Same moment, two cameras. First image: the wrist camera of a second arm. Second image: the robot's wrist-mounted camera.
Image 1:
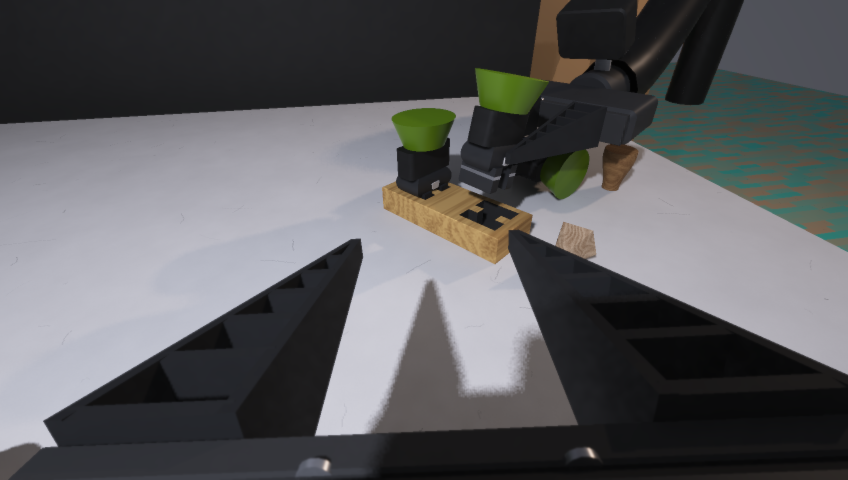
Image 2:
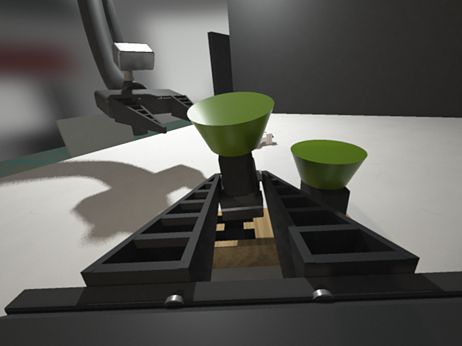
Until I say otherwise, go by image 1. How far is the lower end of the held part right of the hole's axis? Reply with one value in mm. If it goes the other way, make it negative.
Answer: -5.6
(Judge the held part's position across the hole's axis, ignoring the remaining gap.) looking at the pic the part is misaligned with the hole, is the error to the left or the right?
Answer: to the left
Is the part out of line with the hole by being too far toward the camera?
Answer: No
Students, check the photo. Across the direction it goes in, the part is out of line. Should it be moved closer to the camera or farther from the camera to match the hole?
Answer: Closer
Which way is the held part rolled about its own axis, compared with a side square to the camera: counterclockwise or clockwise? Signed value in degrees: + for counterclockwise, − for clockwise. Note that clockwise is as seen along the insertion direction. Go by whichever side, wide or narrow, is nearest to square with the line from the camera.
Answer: -30
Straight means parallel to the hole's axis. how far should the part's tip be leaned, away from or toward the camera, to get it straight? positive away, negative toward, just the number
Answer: +9°
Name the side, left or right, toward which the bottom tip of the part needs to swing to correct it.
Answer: right
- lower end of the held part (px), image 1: (484, 184)
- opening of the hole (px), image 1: (489, 214)
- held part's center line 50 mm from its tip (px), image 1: (501, 116)
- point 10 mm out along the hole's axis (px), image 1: (490, 202)
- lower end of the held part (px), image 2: (242, 205)
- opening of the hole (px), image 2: (234, 226)
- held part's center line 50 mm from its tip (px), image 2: (235, 147)
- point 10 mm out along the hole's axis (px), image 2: (233, 216)
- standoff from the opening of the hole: 21.3 mm
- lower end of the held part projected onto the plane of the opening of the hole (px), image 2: (244, 227)
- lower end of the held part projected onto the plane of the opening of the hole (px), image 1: (482, 209)
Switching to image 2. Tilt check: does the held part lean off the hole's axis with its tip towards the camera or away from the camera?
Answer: away
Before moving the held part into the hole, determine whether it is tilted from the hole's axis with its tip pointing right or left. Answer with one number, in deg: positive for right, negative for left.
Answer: 3
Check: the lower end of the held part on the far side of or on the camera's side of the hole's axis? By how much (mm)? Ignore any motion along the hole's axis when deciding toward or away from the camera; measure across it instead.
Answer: camera's side, 2.6 mm
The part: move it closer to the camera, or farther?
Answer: Farther
